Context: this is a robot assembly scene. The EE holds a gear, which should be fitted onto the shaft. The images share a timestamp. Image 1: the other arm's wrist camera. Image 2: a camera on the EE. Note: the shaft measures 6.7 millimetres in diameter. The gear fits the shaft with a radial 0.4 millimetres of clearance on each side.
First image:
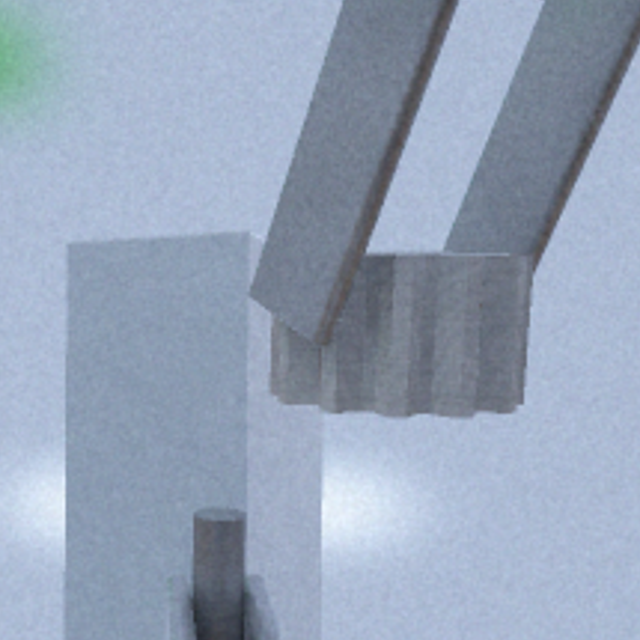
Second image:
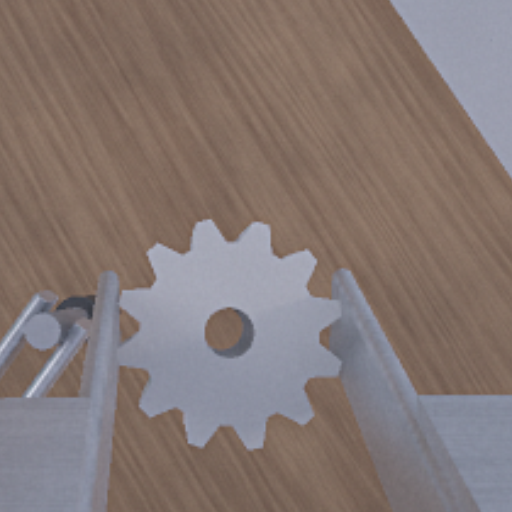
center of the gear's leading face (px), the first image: [393, 398]
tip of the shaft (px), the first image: [220, 513]
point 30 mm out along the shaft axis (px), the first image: [226, 272]
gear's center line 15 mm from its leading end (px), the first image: [398, 292]
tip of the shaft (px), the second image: [42, 331]
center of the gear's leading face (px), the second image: [220, 327]
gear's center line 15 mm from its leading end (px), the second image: [226, 331]
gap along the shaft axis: 12 mm
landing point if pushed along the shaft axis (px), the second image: [216, 325]
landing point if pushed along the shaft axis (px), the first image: [389, 480]
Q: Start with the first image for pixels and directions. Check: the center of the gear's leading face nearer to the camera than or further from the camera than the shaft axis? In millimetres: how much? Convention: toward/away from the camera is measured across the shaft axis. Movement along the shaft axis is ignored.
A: 24 mm further
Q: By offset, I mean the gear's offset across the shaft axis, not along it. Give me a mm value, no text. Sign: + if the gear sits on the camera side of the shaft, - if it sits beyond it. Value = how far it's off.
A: -24
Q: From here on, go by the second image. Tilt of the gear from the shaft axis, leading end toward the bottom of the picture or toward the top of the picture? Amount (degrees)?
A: 0.0 degrees
